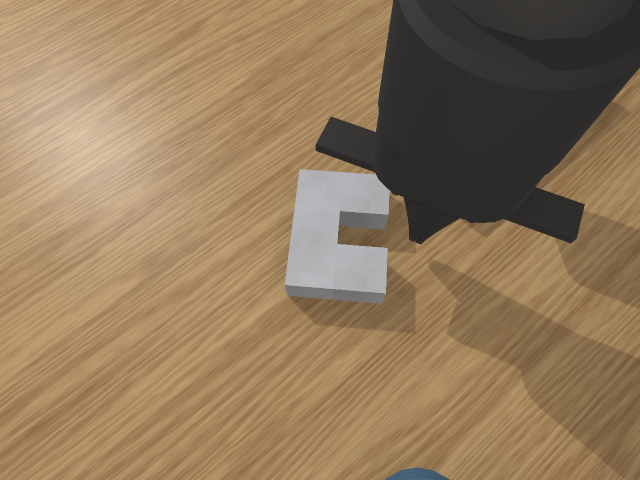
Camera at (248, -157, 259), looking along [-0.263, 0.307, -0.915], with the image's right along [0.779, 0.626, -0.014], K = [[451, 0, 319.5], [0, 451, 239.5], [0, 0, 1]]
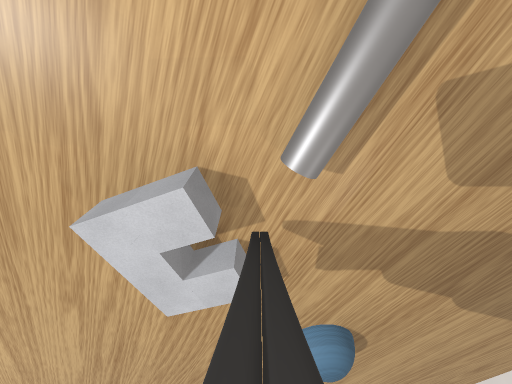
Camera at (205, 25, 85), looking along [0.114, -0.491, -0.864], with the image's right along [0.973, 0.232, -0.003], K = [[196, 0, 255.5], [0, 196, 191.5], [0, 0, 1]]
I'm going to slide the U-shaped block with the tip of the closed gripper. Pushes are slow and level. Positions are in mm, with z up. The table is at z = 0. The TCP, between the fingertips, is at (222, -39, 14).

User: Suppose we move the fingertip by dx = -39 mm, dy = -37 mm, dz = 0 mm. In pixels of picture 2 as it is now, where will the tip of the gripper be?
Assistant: (176, 271)

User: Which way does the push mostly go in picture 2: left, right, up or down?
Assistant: left

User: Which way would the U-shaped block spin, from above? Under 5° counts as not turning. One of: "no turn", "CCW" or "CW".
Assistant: CW
